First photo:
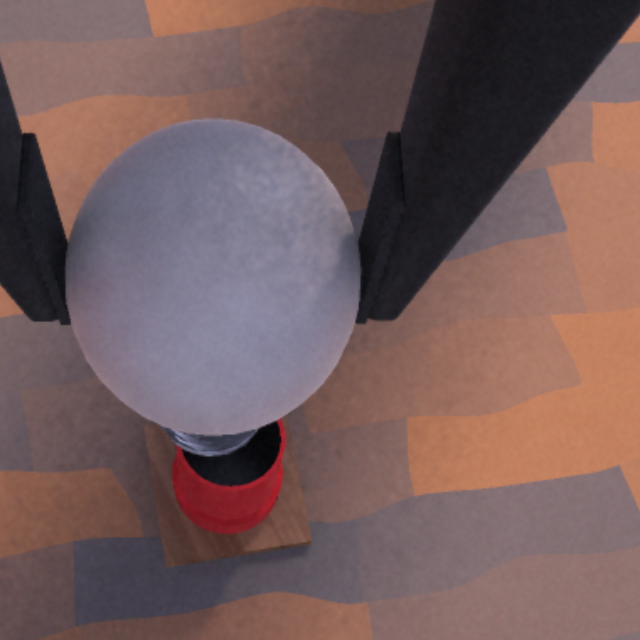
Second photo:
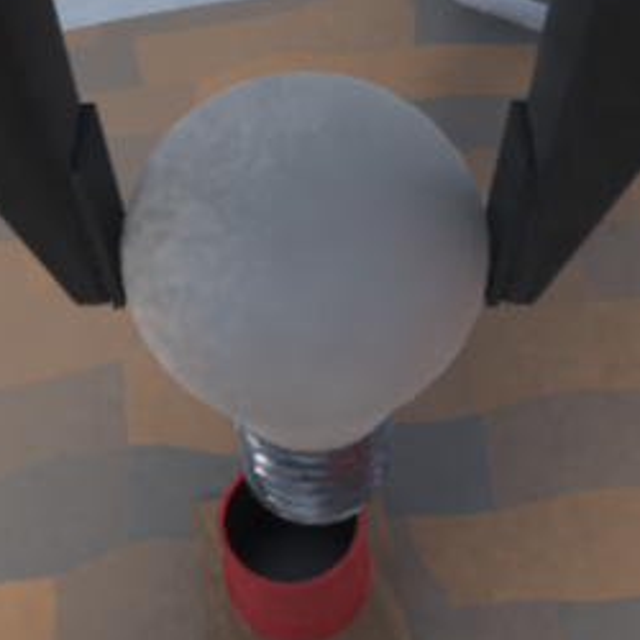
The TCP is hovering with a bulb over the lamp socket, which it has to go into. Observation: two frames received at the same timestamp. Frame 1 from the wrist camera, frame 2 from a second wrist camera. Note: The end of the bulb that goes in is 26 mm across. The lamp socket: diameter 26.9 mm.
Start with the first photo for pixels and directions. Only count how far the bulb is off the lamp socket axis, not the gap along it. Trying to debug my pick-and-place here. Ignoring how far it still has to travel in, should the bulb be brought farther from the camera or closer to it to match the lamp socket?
Farther

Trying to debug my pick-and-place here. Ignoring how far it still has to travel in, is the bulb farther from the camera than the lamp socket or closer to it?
Closer

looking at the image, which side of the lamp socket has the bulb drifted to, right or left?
left

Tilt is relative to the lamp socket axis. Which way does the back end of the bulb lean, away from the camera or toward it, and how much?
Toward the camera, 5 degrees.

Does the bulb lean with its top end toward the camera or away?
toward
